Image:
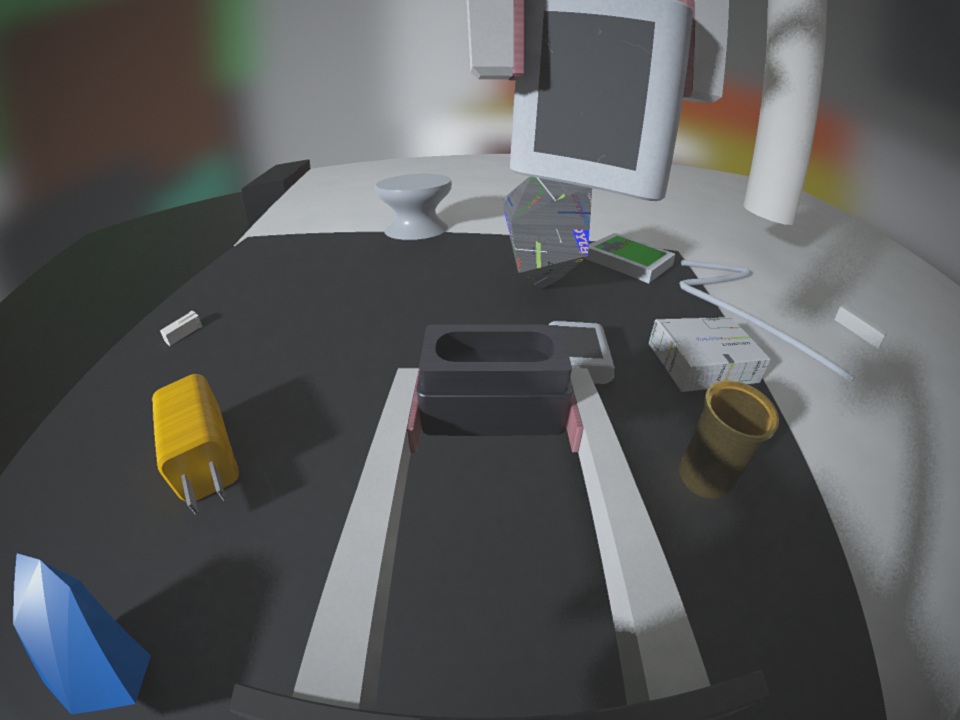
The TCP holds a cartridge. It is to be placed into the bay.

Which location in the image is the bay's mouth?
(495, 345)
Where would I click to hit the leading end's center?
(587, 181)
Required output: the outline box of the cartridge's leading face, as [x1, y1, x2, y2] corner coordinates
[513, 166, 661, 201]
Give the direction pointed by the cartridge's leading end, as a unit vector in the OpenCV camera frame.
[-0.04, 0.79, 0.61]
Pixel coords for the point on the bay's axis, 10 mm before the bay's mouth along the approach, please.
(495, 315)
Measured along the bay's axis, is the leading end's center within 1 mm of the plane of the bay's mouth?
no
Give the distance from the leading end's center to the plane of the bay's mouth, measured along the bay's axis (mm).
50.0
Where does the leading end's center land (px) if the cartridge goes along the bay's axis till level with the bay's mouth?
(561, 377)
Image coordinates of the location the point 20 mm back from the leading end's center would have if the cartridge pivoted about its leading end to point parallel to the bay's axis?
(595, 80)
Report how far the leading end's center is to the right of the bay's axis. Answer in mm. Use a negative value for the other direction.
18.2
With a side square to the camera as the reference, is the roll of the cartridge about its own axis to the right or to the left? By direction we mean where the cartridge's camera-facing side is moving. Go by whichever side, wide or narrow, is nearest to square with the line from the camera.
left
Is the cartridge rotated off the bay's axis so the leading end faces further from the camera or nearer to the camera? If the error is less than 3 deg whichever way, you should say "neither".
neither
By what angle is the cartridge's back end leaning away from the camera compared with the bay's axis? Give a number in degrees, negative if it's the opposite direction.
1
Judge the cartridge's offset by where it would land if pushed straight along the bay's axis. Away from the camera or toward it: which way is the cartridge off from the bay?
toward
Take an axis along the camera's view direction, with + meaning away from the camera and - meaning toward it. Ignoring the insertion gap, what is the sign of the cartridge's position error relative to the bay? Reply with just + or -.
-
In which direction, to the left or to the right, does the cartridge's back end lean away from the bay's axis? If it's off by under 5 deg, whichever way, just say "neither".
neither
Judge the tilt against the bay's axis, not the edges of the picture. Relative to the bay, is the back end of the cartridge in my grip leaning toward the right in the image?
Yes
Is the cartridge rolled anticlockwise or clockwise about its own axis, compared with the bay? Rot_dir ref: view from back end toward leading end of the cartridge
clockwise
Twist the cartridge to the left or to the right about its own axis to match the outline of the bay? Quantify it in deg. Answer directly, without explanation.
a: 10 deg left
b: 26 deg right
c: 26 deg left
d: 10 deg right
b
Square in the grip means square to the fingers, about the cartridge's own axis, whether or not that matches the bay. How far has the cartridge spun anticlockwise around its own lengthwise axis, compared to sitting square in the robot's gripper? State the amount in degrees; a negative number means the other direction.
-29
